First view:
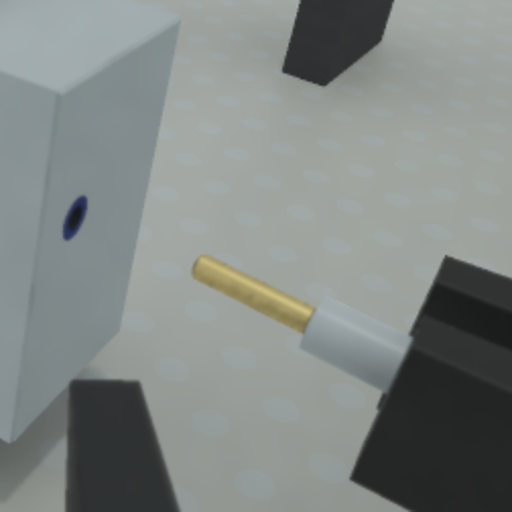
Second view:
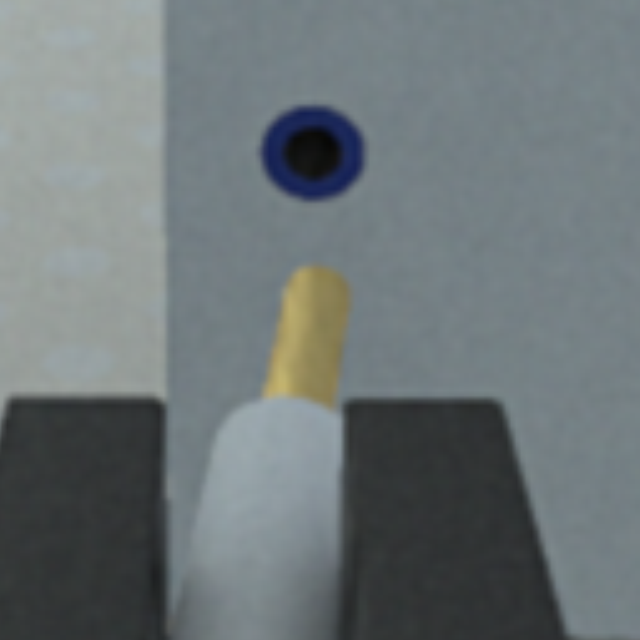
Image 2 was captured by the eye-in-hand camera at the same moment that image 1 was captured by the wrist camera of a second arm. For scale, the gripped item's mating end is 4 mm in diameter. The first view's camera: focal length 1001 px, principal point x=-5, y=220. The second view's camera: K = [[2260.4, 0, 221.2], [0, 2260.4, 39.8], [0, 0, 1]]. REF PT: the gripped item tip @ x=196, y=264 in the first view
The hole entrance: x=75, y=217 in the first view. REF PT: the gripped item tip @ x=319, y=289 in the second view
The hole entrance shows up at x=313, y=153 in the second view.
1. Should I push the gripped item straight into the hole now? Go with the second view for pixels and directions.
No. Tilt the gripped item's back end 3° right and 2° to the near side, pivoting on its tip. Shift the gripped item 1.1 mm left. Then guide it straight in.
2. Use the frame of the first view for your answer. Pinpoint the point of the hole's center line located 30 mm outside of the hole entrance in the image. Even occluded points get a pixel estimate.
x=262, y=297
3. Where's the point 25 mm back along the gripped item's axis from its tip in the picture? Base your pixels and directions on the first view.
x=363, y=347
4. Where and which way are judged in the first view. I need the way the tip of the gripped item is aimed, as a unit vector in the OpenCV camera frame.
[-0.79, -0.42, 0.45]
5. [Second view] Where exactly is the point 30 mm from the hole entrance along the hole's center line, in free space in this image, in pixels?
x=292, y=376
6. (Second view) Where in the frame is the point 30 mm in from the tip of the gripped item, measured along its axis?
x=262, y=602
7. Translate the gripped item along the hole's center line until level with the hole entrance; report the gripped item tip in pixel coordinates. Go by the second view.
x=329, y=154
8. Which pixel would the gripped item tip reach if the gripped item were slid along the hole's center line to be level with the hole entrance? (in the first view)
x=78, y=215
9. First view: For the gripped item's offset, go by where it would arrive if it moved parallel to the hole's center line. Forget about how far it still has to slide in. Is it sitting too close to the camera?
No
